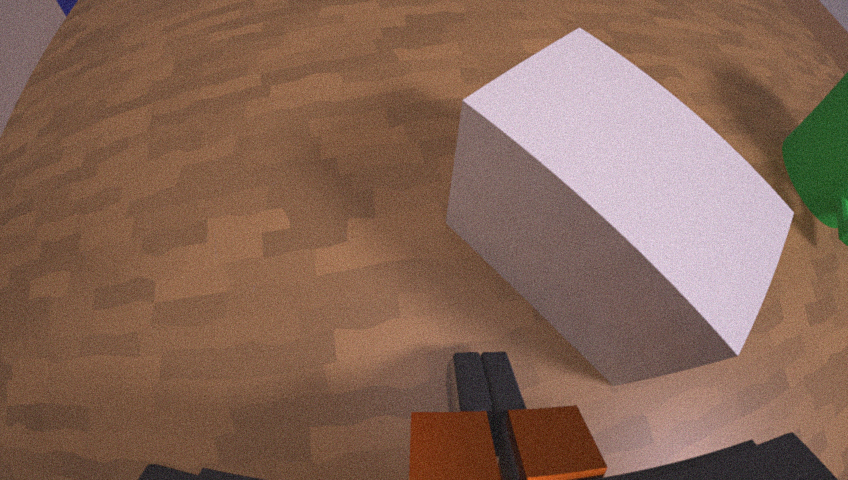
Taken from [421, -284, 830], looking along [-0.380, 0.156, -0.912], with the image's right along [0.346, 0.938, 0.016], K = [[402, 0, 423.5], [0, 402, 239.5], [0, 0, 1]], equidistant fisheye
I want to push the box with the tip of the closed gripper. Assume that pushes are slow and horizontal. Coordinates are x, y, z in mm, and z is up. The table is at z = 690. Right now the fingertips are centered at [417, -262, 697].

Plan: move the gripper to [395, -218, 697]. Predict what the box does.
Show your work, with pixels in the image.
The push goes from [478, 375] to [563, 272].
In the image, it goes mostly up.
The center of mass is at [609, 216]. Projected to the push's height, it's at [580, 249].
The push's line passes through the center of mass.
Pushing up, through the center of mass, slides it with almost no turn.
Answer: It slides along with almost no turn.
